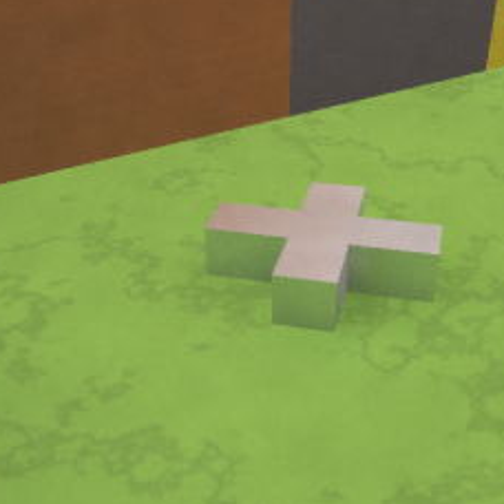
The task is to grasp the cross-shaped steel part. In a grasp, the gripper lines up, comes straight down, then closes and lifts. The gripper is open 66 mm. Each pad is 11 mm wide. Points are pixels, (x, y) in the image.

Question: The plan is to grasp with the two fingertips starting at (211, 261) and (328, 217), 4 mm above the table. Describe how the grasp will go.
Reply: A finger hits the cross-shaped steel part on the way in.
